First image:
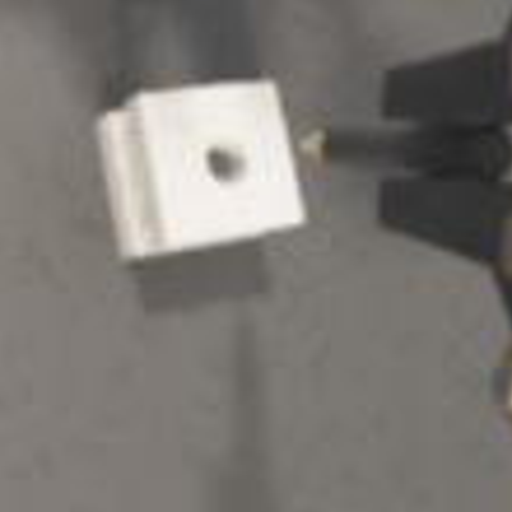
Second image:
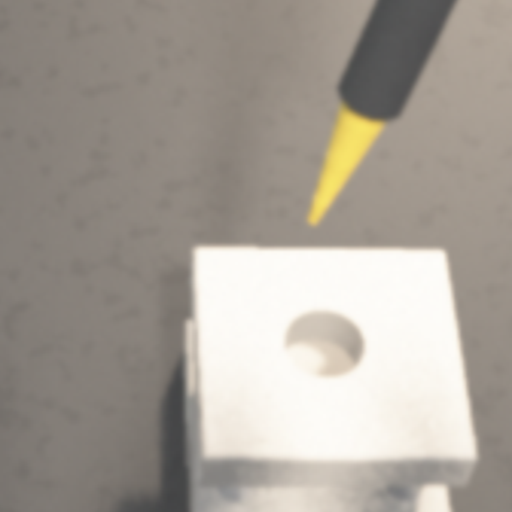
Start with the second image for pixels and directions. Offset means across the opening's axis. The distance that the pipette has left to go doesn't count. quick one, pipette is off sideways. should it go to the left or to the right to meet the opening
to the right
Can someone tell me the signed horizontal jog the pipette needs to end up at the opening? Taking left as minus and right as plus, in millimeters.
+4.5 mm
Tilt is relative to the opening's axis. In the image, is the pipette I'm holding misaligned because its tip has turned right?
No
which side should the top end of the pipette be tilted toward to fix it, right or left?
left
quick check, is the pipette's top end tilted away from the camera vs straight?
yes
